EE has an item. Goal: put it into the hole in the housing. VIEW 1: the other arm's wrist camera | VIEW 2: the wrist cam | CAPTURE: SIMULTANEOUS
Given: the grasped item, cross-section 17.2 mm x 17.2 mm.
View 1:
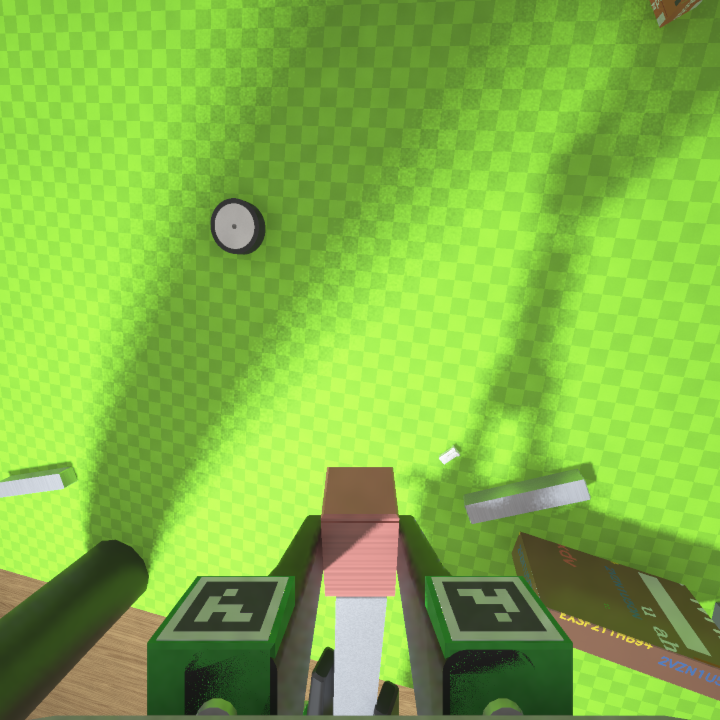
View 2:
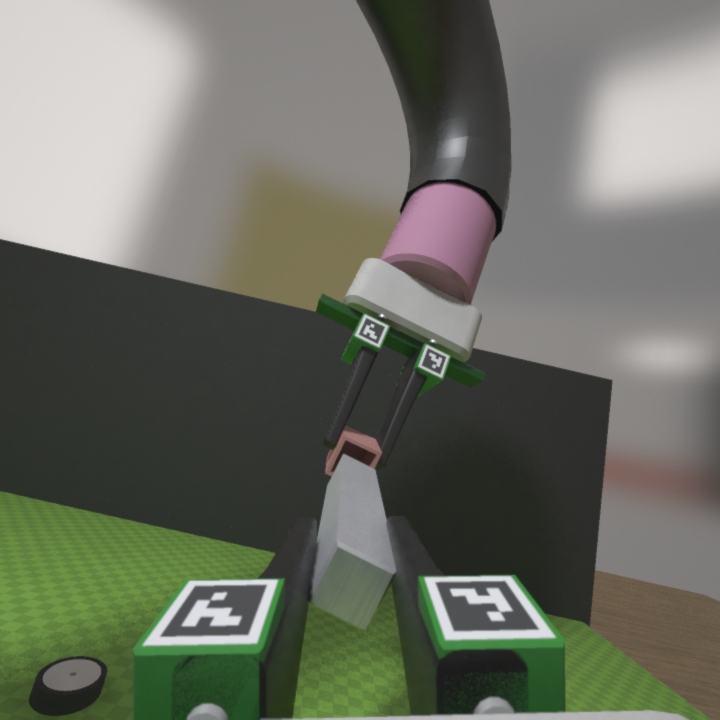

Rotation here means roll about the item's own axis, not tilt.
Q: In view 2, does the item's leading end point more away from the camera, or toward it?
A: Away
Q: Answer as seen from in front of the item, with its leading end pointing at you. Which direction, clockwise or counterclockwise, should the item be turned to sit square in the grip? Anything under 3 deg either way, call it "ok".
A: Clockwise
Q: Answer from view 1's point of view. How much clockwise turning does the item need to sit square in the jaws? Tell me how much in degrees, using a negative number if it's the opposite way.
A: 27
